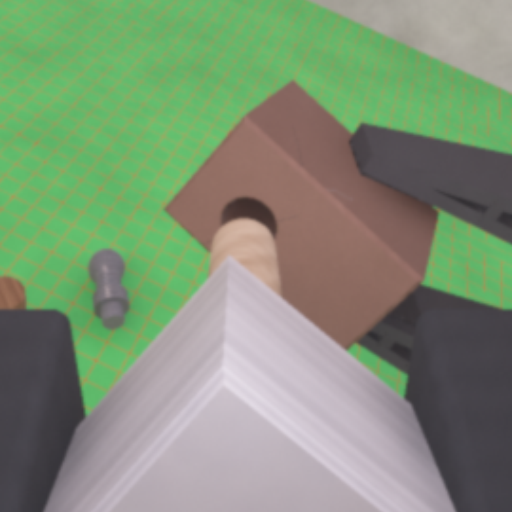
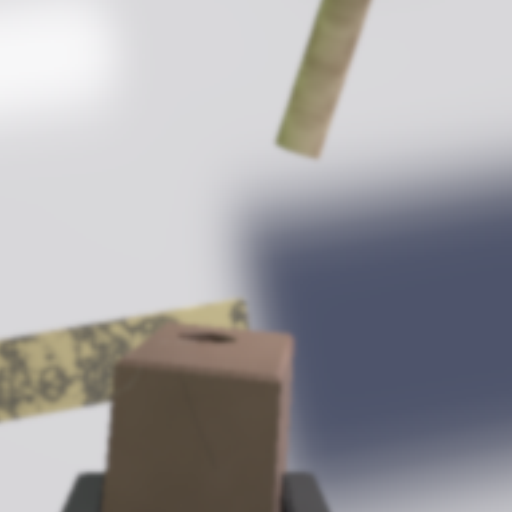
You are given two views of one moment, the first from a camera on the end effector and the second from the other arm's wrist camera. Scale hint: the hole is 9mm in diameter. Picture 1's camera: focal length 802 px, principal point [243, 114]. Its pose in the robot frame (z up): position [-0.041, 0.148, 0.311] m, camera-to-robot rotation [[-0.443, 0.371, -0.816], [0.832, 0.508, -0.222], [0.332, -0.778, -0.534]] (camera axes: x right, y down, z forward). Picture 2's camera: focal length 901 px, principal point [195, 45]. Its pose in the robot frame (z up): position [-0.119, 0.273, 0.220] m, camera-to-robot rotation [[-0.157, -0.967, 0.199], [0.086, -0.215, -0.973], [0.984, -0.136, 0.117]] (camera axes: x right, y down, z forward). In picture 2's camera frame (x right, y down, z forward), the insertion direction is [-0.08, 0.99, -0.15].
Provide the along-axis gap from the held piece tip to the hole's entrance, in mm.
29.0
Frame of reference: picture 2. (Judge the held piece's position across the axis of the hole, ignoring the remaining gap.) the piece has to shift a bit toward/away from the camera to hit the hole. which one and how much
away, 1.9 mm
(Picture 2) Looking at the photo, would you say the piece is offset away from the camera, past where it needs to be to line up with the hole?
No
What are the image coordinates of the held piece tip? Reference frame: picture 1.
[243, 250]
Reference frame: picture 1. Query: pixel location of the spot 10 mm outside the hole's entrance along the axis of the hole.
[227, 250]
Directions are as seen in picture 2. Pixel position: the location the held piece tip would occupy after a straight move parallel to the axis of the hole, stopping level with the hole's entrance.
[285, 345]
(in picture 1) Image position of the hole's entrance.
[247, 225]
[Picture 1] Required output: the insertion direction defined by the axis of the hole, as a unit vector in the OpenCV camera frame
[0.30, -0.22, 0.93]
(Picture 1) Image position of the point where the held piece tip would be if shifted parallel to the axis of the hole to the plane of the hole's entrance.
[302, 176]
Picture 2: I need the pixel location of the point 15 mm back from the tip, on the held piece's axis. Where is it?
[327, 58]
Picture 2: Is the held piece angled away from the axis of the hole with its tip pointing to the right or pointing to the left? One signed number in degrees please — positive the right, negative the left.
-14.2
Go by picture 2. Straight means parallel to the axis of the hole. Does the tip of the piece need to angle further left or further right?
Further right
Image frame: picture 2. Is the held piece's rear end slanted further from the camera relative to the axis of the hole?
No
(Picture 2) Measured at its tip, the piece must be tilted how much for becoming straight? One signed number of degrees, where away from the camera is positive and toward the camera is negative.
-11.4°
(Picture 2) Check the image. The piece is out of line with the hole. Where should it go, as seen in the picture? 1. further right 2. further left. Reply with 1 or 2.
2
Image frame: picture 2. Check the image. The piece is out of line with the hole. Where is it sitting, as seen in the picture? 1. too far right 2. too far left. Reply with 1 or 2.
1
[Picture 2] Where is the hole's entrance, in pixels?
[206, 336]
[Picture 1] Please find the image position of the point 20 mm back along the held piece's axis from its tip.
[243, 318]
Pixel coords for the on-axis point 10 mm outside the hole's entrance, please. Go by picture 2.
[211, 269]
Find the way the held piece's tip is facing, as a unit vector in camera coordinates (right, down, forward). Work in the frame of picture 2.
[-0.30, 0.95, 0.06]
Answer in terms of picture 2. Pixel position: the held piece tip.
[296, 150]
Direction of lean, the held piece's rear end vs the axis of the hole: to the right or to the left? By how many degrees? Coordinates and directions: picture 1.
17.3° right
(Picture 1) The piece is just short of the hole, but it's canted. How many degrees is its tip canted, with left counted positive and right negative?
+17.3°
